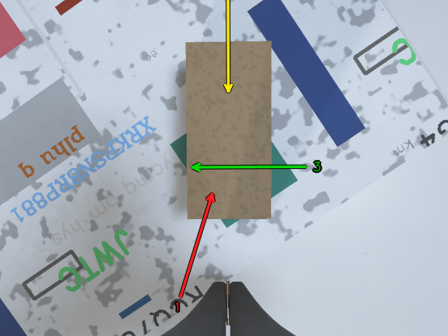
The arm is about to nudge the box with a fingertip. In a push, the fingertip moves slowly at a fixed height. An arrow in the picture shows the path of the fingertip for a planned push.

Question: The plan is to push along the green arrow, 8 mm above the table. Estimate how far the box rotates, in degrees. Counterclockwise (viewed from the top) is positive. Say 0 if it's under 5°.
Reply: -54
